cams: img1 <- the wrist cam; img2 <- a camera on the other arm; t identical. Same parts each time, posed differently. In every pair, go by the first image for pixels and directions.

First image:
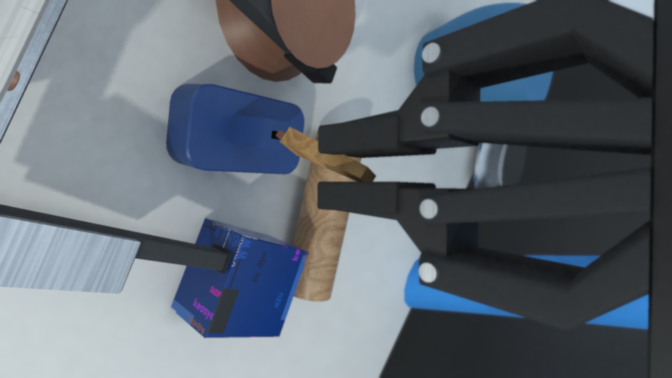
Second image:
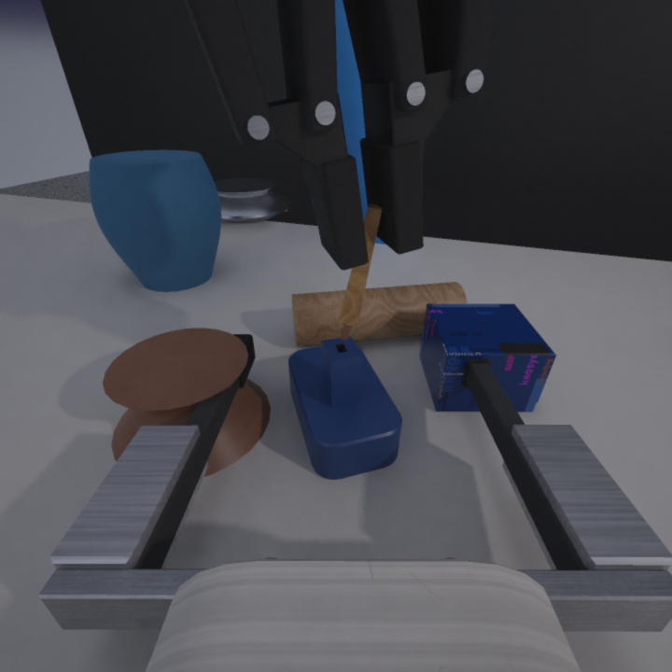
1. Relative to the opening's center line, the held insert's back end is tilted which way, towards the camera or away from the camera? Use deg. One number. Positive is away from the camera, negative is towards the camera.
0

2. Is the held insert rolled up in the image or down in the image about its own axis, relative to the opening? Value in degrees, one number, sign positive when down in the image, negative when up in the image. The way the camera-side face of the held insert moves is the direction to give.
-24

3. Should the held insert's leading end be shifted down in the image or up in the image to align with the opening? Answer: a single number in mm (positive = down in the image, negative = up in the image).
0

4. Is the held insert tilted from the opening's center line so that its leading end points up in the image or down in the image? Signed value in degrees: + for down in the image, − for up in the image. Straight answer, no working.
-11

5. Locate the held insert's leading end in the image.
(280, 135)

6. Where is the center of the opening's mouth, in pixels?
(276, 135)

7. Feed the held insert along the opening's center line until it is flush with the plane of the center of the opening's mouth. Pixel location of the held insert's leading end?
(268, 133)

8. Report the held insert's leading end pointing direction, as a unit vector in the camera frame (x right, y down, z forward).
[-0.69, -0.37, 0.62]

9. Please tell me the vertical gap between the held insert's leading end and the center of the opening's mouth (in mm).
8

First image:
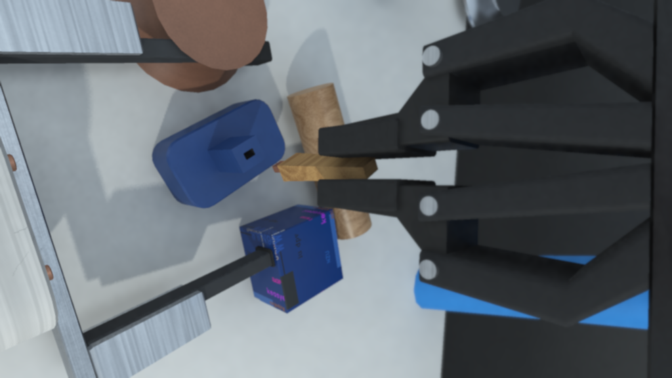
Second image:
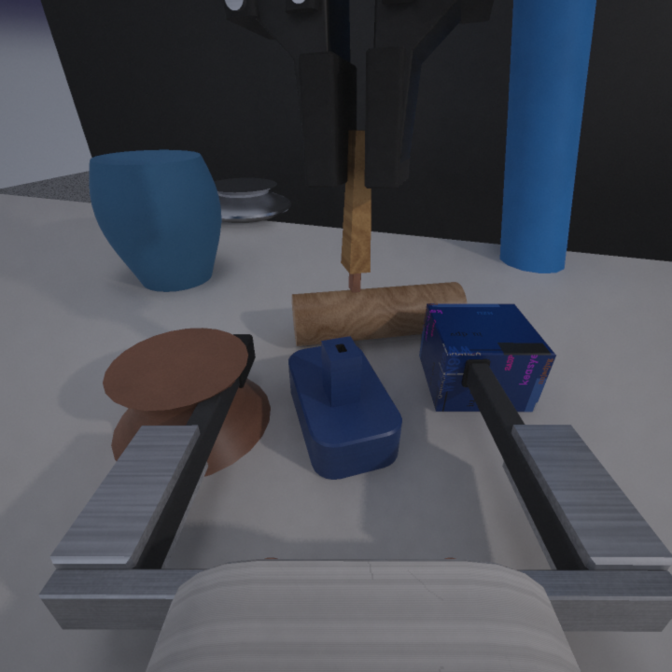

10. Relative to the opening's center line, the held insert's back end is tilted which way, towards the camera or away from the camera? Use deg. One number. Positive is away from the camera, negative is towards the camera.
+3

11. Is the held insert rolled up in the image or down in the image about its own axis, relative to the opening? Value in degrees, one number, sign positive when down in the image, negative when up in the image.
-2

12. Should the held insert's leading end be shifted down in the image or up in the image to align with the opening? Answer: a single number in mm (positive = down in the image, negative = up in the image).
-5

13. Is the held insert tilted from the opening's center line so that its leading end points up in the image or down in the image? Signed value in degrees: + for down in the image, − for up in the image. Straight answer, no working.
0

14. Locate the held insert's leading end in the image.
(277, 166)

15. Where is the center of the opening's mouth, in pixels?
(249, 154)

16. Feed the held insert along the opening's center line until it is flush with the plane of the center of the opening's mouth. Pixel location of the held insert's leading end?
(241, 165)

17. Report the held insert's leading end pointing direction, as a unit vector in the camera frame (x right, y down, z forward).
[-0.74, -0.05, 0.67]

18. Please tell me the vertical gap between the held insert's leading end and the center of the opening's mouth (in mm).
26

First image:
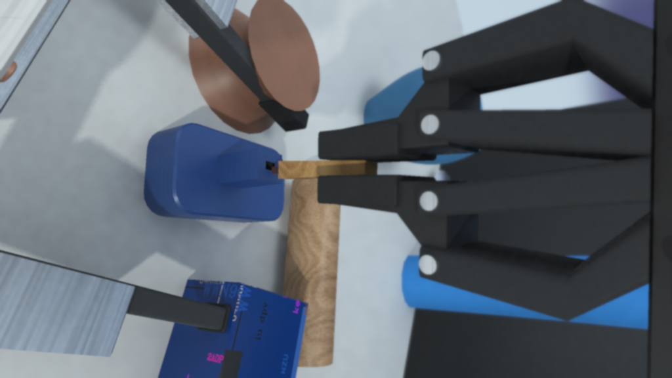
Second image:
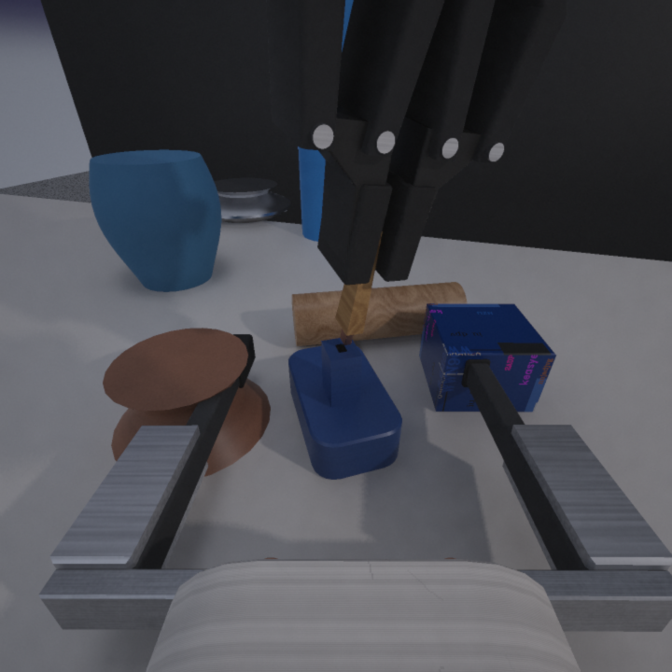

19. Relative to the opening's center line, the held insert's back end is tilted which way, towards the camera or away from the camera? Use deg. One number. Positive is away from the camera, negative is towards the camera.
-10

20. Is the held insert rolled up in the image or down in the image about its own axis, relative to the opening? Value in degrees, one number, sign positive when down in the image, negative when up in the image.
+7

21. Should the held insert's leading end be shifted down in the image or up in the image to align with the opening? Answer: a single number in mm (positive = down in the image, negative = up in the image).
-2

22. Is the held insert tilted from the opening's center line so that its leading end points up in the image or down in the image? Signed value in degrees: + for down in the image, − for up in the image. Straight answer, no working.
-4

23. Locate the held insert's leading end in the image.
(276, 170)

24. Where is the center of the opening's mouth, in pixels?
(270, 166)

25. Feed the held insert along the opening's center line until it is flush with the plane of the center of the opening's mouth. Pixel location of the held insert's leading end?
(271, 171)

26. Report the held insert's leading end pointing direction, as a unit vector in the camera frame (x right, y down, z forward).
[-0.76, -0.01, 0.65]

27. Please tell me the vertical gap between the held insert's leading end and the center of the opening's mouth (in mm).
2

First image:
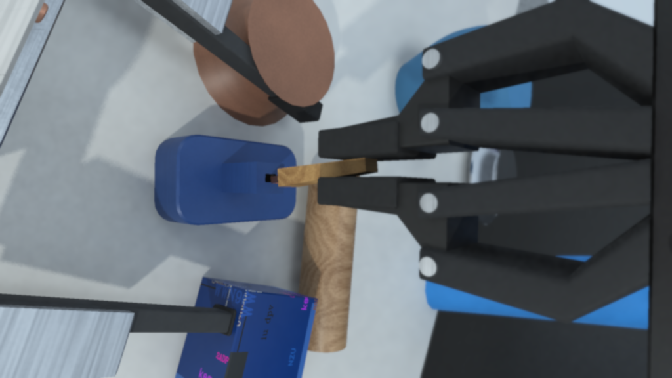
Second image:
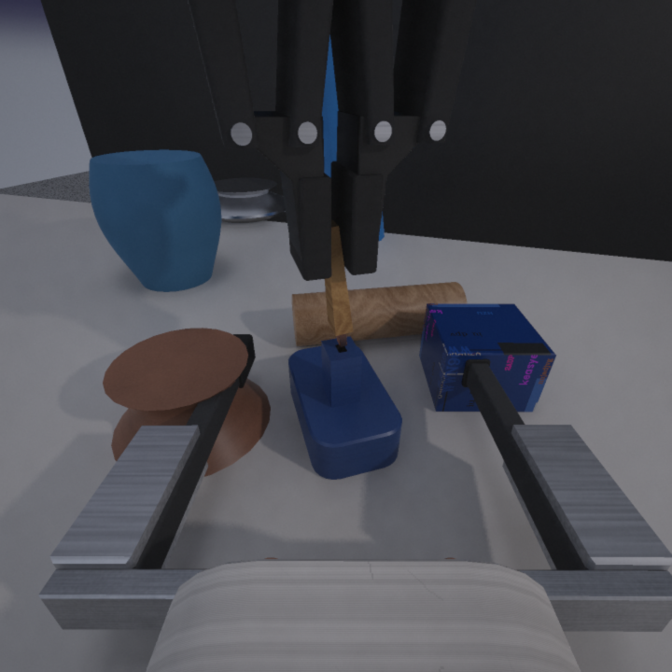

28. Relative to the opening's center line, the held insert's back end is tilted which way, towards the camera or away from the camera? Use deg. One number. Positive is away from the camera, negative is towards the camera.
0

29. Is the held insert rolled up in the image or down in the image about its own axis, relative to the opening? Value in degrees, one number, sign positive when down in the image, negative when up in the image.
0

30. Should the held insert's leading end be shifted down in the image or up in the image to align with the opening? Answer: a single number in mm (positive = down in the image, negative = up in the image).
-1

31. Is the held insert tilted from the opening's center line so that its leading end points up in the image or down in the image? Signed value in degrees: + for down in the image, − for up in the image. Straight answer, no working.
+6

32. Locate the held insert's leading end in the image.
(275, 180)

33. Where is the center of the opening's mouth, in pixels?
(270, 178)

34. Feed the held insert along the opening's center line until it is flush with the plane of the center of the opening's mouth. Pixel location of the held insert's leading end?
(273, 180)

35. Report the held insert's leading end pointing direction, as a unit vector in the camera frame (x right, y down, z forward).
[-0.76, 0.09, 0.64]

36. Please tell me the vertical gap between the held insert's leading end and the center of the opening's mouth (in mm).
1

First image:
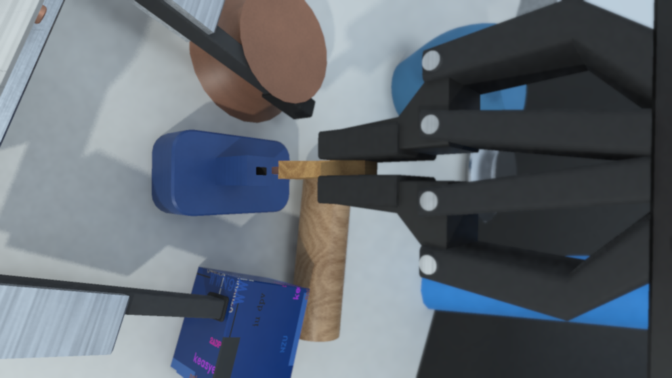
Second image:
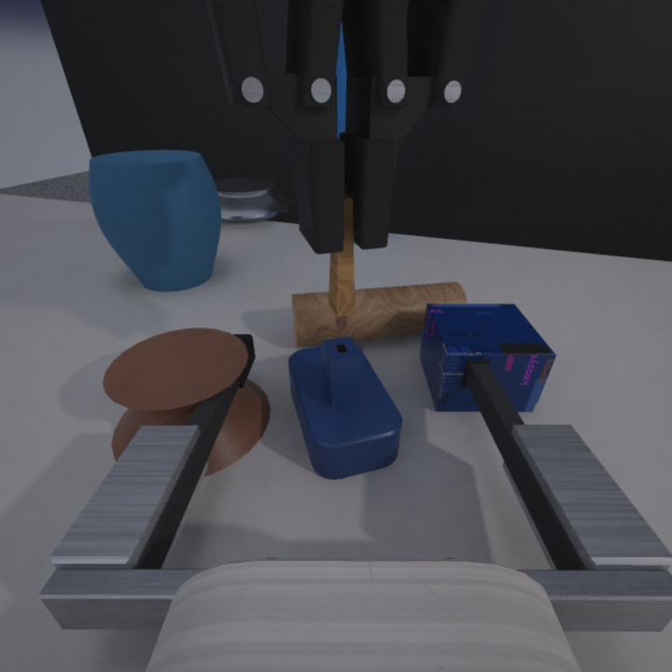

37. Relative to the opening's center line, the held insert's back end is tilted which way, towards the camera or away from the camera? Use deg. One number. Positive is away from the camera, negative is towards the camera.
0

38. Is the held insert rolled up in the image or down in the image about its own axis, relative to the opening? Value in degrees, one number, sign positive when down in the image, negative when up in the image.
0

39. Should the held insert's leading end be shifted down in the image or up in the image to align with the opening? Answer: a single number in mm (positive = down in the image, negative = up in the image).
0

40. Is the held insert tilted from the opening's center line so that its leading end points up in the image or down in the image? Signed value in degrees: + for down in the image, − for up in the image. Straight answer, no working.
0

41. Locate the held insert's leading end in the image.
(276, 170)

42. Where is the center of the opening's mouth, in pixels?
(261, 171)

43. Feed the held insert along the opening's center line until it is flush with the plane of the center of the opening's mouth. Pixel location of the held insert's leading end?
(261, 171)

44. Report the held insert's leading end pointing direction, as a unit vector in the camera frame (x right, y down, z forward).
[-0.76, -0.01, 0.65]

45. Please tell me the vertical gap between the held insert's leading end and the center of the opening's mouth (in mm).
9

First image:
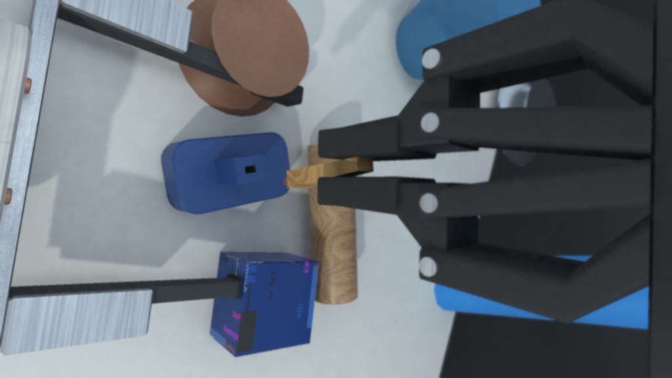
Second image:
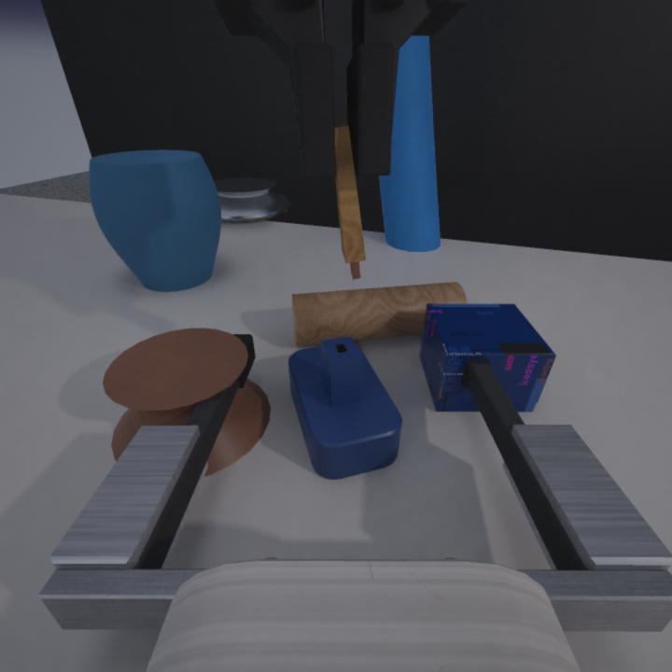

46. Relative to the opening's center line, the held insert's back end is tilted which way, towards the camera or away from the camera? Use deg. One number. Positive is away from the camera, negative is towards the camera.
-2

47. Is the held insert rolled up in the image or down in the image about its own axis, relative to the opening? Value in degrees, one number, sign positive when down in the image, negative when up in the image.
-11

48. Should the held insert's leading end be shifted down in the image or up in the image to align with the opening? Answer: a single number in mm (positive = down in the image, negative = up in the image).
-5

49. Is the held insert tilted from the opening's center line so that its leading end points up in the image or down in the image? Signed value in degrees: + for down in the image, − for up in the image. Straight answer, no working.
+8

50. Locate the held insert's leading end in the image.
(288, 181)

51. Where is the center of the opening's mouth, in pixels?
(250, 169)

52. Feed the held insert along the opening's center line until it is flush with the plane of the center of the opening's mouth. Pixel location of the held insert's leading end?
(255, 181)

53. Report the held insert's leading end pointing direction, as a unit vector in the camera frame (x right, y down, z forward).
[-0.62, 0.10, 0.78]

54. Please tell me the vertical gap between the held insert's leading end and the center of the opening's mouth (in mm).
28
